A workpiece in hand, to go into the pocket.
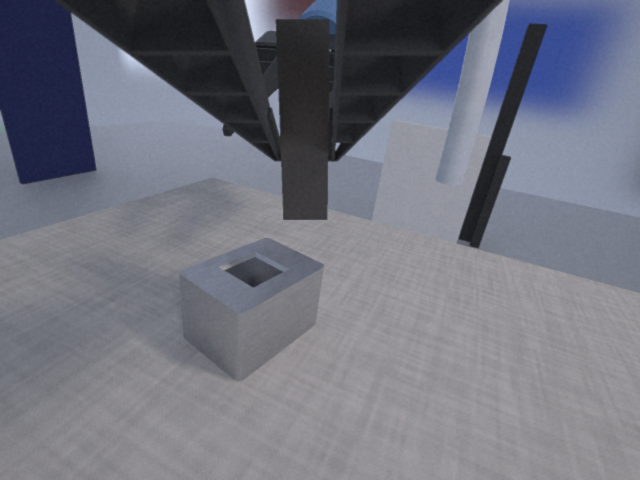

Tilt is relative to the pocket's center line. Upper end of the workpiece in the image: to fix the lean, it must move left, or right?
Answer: right
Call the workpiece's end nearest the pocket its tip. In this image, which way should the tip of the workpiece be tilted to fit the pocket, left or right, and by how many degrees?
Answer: Left, 6 degrees
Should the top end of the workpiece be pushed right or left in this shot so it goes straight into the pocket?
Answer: Right.
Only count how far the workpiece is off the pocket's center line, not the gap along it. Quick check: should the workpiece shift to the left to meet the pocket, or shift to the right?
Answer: It should shift to the left.
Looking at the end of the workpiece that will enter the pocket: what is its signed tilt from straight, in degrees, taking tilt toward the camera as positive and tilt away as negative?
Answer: 5°
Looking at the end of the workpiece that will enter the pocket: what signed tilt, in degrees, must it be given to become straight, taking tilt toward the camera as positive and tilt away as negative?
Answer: -5°
